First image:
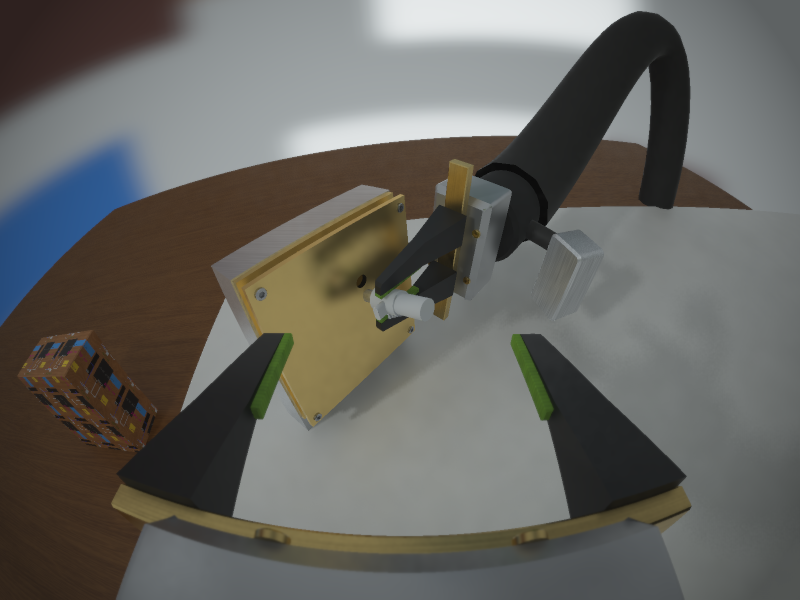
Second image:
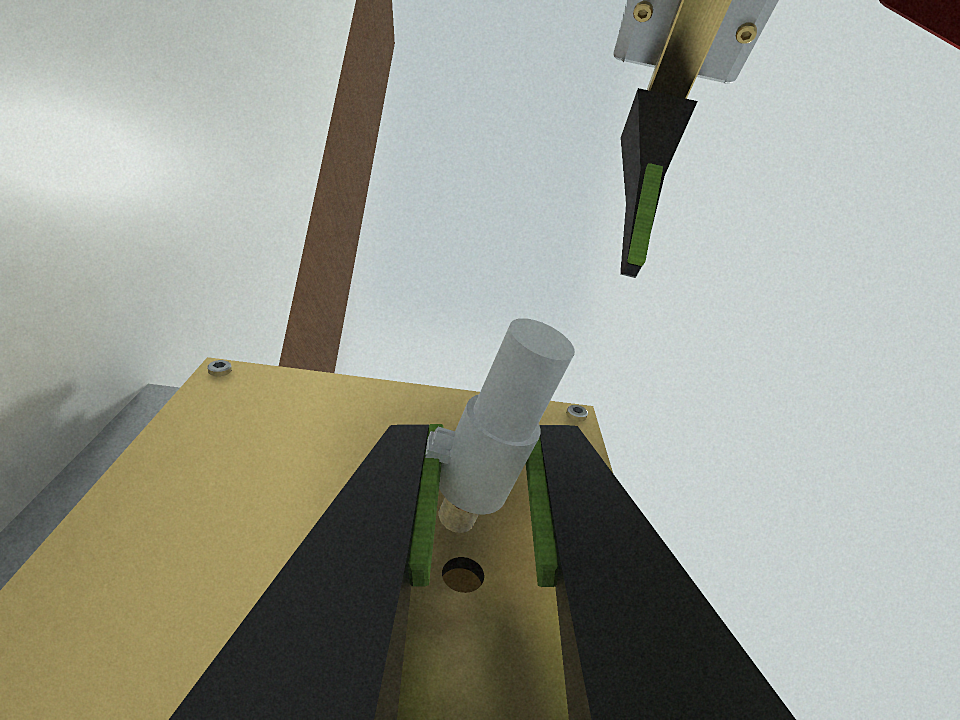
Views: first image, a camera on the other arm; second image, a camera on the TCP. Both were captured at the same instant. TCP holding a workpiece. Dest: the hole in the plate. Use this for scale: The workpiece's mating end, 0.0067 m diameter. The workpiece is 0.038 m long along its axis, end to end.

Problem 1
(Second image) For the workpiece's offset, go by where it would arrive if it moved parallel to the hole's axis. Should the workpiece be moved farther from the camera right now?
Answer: No
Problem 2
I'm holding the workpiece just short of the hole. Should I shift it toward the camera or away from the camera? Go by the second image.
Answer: I should shift it toward the camera.
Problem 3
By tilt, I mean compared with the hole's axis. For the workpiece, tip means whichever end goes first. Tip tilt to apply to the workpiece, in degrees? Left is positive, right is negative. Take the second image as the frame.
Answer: -12°
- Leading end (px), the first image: (367, 295)
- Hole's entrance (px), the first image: (361, 281)
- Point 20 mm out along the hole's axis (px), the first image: (390, 294)
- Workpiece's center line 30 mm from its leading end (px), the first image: (412, 306)
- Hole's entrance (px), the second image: (463, 574)
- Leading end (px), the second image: (455, 518)
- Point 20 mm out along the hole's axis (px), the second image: (479, 490)
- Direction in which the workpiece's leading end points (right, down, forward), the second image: [-0.34, 0.80, 0.49]
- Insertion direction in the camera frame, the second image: [-0.14, 0.85, 0.50]
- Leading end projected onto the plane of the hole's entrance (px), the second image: (450, 550)
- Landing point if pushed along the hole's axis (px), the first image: (356, 290)
